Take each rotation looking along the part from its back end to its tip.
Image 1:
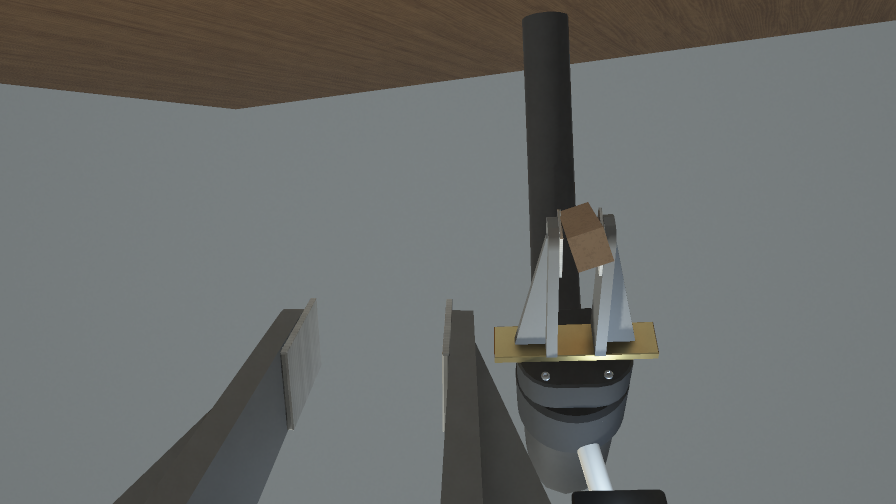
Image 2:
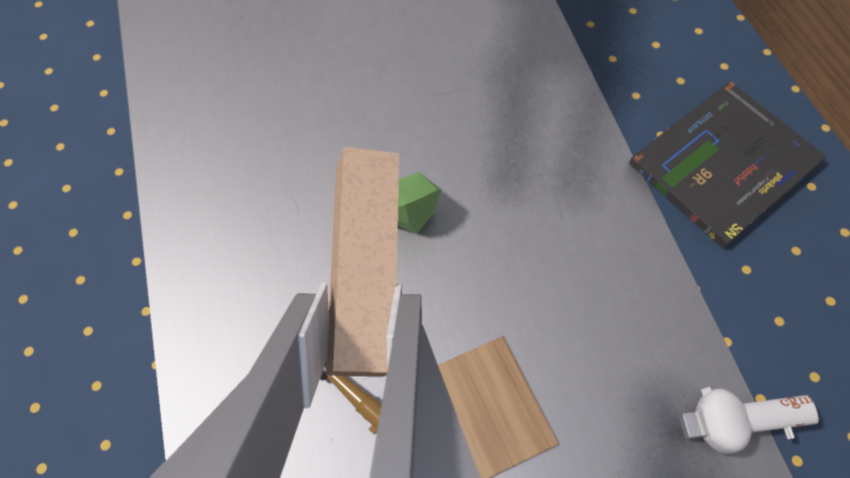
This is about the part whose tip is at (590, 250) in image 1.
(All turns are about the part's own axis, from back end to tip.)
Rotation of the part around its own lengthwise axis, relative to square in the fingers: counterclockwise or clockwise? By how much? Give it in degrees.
clockwise, 17°
